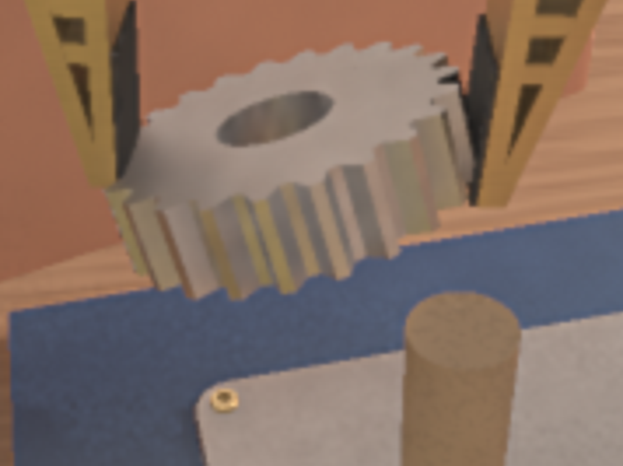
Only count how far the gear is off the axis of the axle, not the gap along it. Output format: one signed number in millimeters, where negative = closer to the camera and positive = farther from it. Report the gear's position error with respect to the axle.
6

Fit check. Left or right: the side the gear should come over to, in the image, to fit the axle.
Right

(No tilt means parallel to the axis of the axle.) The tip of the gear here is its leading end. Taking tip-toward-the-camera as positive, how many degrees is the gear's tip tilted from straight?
11 degrees

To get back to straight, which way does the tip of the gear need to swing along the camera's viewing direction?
Away from the camera

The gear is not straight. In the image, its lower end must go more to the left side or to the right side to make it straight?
left

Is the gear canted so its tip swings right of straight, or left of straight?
Right
